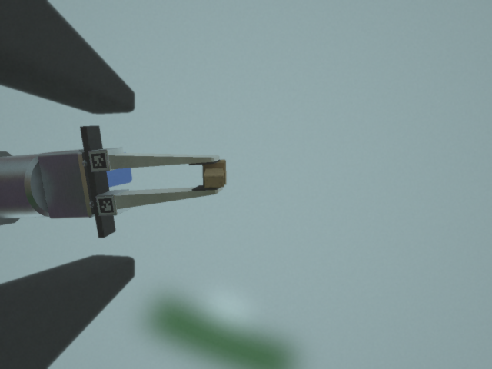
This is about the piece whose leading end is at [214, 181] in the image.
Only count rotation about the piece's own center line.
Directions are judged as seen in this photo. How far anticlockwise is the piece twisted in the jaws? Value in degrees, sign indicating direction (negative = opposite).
-5
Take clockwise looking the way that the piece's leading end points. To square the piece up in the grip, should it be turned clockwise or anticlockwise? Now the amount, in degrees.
clockwise, 5°
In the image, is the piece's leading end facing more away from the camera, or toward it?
toward
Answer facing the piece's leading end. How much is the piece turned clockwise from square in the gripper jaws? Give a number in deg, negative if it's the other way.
5
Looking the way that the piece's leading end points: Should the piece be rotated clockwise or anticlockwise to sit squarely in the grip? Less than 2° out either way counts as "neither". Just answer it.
clockwise
